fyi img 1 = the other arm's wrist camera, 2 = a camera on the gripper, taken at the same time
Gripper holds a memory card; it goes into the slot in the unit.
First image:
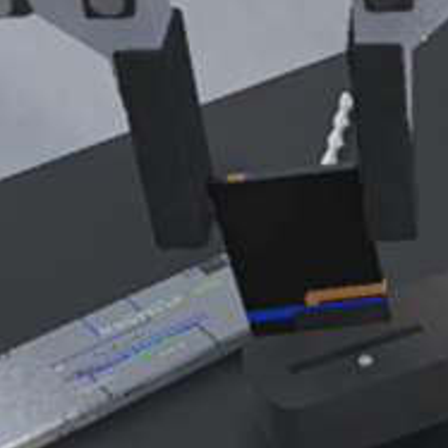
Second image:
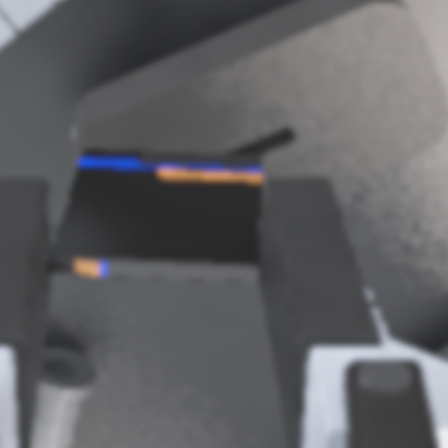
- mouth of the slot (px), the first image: (356, 348)
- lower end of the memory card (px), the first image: (322, 326)
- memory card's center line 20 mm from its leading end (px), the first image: (297, 233)
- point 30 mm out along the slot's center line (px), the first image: (337, 204)
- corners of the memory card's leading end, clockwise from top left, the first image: (254, 330), (392, 315), (391, 322), (252, 338)
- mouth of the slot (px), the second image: (212, 166)
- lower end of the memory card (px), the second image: (172, 158)
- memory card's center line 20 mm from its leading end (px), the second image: (160, 223)
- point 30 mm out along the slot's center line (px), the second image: (224, 269)
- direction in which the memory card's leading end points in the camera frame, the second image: [0.10, -0.40, 0.91]
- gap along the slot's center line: 0.31 cm
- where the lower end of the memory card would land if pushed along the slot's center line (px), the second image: (172, 149)
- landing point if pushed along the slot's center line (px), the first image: (324, 340)
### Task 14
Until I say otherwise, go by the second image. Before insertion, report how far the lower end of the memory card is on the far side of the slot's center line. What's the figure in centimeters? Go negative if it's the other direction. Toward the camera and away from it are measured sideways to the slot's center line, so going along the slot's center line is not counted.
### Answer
-0.31
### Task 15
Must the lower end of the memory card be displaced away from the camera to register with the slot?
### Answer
yes
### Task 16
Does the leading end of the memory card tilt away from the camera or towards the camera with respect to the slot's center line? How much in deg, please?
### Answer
0°
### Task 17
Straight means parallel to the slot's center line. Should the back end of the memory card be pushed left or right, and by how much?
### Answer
Right, 5°
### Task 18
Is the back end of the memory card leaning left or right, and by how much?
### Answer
Left, 5°
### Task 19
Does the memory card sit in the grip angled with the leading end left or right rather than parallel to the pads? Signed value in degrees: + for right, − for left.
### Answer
6
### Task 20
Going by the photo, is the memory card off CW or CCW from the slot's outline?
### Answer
It's off 25° CW.
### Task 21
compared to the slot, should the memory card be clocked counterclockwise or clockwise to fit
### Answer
counterclockwise
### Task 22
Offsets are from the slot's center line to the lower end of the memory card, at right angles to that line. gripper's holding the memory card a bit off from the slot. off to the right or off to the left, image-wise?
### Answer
to the left
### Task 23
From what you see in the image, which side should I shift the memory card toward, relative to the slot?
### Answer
The right
